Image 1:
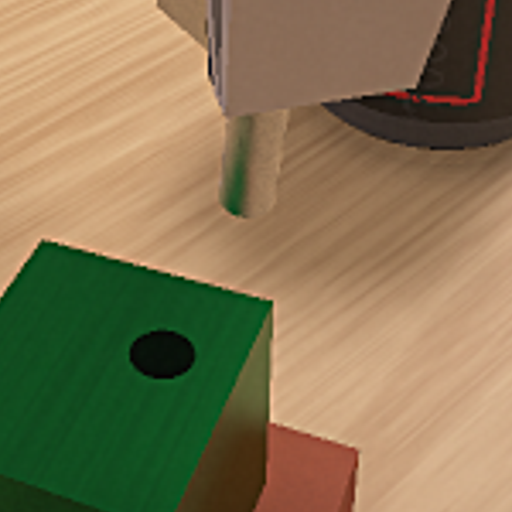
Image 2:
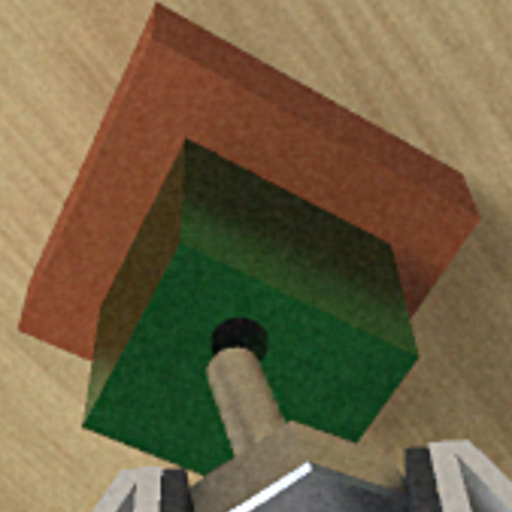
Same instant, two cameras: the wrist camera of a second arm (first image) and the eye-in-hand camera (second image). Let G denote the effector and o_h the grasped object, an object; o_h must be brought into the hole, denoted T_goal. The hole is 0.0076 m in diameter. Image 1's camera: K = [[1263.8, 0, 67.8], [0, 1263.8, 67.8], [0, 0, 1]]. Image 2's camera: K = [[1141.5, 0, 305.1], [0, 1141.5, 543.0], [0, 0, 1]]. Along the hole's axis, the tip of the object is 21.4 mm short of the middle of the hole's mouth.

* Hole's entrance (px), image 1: (162, 354)
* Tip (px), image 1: (246, 196)
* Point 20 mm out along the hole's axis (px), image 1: (159, 218)
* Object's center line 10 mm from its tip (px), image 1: (255, 130)
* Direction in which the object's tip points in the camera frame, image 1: [0.00, 0.72, 0.69]
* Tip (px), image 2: (233, 371)
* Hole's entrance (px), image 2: (239, 343)
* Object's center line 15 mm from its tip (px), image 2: (263, 446)
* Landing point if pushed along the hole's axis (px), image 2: (231, 277)
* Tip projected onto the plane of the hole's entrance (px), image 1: (242, 342)
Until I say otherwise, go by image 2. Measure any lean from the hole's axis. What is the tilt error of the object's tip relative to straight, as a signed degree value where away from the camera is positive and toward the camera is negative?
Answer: +2°
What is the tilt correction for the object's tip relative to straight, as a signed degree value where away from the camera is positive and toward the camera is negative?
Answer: -2°
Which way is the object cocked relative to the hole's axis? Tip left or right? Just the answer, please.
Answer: Left
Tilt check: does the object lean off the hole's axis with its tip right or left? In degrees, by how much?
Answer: 11° left
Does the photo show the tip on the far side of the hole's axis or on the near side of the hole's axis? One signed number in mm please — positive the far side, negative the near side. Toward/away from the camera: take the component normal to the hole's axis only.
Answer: -9.3
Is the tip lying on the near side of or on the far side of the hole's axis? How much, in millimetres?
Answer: 9.3 mm to the near side
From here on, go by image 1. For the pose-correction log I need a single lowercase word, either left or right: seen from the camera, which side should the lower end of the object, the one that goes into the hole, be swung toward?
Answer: right
